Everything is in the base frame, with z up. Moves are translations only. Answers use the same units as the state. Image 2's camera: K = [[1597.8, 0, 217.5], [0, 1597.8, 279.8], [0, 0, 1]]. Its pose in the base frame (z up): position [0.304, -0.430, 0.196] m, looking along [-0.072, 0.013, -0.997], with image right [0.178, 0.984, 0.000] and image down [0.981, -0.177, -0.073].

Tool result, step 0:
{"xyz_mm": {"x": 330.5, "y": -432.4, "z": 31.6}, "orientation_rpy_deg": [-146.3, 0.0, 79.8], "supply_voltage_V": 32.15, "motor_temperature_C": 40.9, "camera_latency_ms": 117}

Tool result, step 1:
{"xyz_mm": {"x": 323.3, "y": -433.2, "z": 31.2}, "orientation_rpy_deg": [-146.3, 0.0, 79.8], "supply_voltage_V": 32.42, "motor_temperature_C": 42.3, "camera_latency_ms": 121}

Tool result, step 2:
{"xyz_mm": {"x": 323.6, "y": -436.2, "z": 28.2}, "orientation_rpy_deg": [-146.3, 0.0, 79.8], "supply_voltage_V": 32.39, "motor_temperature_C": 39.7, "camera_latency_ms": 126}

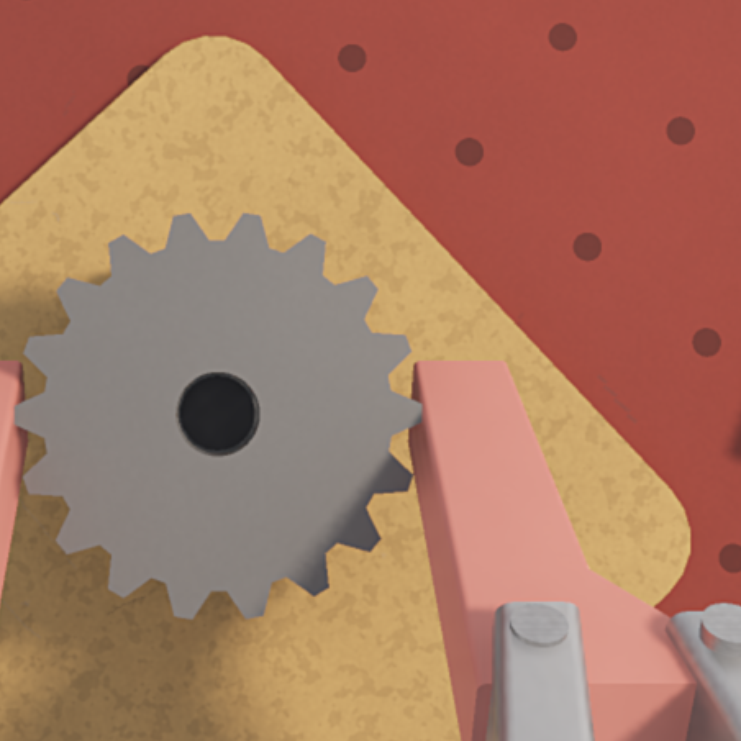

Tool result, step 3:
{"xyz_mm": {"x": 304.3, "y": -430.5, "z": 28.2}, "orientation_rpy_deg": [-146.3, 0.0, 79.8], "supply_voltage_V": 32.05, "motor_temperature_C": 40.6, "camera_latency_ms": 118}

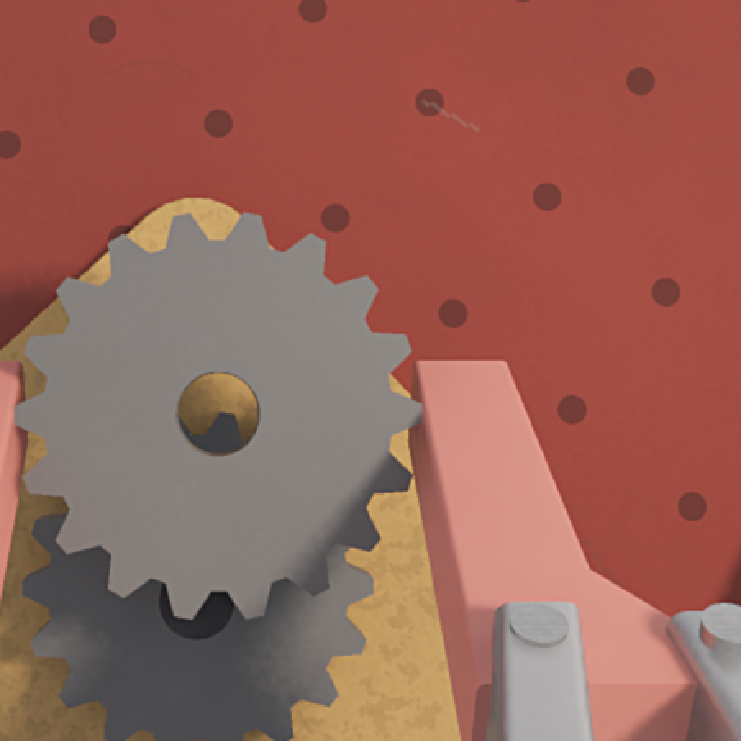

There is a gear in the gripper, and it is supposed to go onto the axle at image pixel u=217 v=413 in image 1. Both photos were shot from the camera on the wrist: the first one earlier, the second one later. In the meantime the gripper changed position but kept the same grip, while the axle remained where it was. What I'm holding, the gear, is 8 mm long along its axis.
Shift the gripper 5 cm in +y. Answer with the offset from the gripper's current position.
{"x": 0.0, "y": 50.0, "z": 0.0}
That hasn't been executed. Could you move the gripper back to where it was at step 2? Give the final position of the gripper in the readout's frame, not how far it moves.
{"x": 323.6, "y": -436.2, "z": 28.2}
